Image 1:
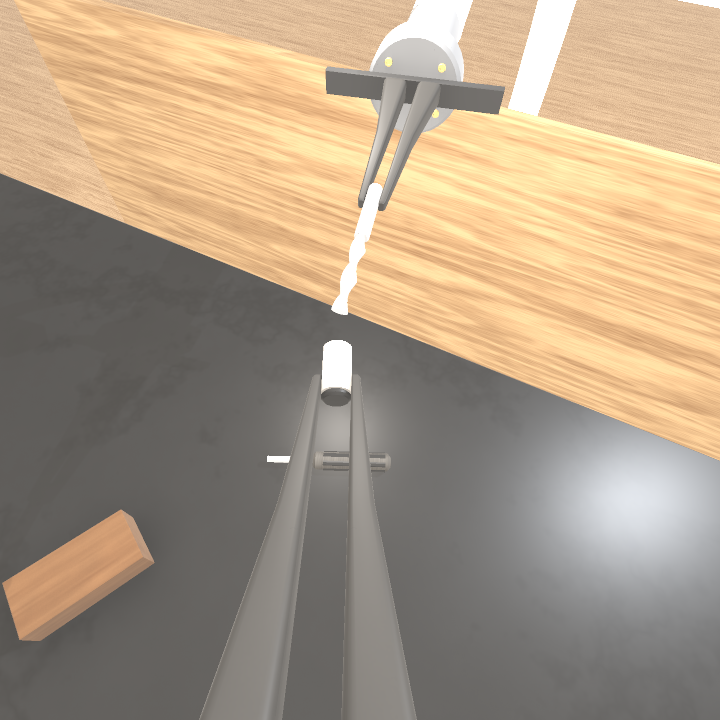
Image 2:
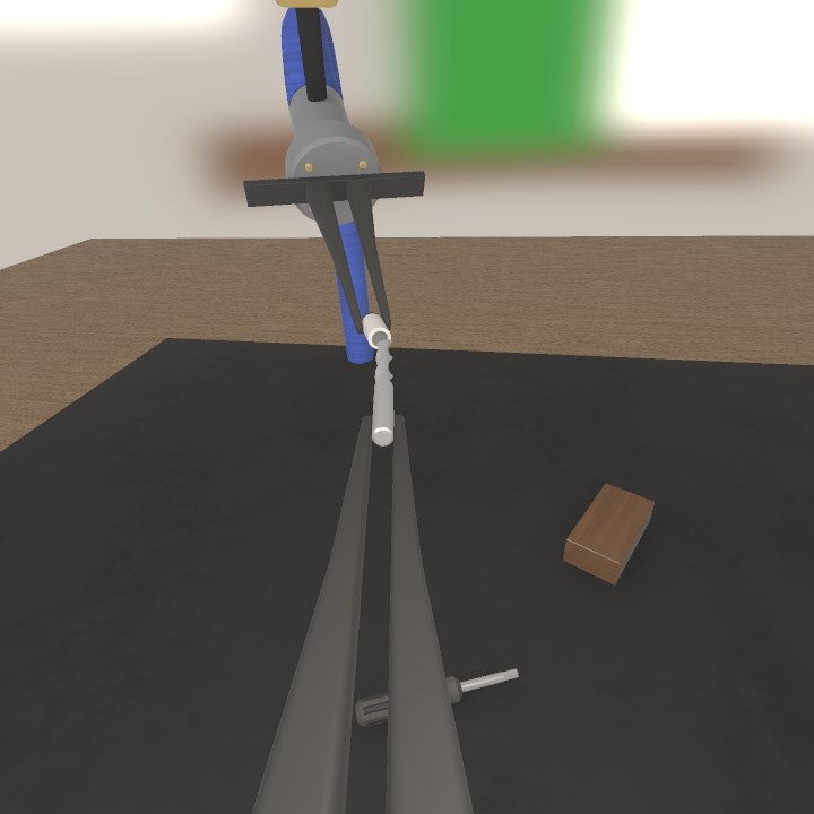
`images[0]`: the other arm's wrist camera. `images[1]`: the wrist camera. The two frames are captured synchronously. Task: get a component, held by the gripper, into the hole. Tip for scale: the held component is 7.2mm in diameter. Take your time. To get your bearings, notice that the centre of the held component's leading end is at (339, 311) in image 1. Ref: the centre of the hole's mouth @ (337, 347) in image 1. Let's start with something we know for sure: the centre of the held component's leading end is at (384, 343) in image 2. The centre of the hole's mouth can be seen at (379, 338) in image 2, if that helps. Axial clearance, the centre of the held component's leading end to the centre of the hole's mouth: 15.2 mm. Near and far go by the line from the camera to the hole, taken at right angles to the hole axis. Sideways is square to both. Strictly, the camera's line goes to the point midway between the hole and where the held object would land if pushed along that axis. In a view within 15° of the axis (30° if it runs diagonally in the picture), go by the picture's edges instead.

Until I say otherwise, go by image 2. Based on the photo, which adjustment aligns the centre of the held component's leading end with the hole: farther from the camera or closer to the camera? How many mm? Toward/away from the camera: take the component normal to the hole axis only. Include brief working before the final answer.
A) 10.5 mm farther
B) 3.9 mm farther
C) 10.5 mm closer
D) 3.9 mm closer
Image 2: leading end at (384, 343), hole at (379, 338)
Image 1: leading end at (339, 311), hole at (337, 347)
Let g be the gap along the axis, d the offset away from image 2's camera, and s the offset to the right in image 2
s ≈ 1.1 mm
In image 2 it looks 2.7 mm out along the axis: 0.41 g + 0.91 d = 2.7
In image 1 it looks 14.9 mm out along the axis: 0.83 g - 0.53 d + 0.18 s = 14.9
Solving: g = 15.2 mm, d = -3.9 mm
=> B

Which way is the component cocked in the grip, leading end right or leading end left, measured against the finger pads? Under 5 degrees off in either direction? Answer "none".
none

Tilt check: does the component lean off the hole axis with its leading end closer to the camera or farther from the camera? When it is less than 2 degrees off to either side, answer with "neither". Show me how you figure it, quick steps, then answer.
Leading end at (384, 343)
50 mm back along its center line: (383, 394)
If it were straight, that would be at (411, 393)
The difference has a component of 10.5 px closer to the camera
At about 2.31 px/mm, that's 10.5 / 2.31 = 4.5 mm
Its tail end leans asin(4.5 / 50) = 5° that way, so its leading end points farther from the camera
=> Farther

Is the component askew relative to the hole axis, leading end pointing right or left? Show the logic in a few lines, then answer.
Leading end at (384, 343)
50 mm back along its center line: (383, 394)
If it were straight, that would be at (411, 393)
The difference has a component of 24.8 px left
At about 2.68 px/mm, that's 24.8 / 2.68 = 9.3 mm
Its tail end leans asin(9.3 / 50) = 11° that way, so its leading end points right
=> Right

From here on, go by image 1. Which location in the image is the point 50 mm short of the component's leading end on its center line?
(363, 229)

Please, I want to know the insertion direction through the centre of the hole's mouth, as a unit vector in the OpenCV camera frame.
[0.00, 0.84, -0.54]

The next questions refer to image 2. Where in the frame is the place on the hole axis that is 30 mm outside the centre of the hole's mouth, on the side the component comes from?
(393, 364)

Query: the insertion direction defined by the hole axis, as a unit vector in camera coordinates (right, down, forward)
[-0.24, -0.48, 0.84]

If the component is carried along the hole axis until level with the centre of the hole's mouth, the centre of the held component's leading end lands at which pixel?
(378, 331)

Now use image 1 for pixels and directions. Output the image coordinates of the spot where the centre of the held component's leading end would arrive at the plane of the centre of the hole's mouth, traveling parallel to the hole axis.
(338, 341)

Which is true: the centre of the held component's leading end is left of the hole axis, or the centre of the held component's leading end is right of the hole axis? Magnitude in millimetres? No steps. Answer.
Right, 0.3 mm

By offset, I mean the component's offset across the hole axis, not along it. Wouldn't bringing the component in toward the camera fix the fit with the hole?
No
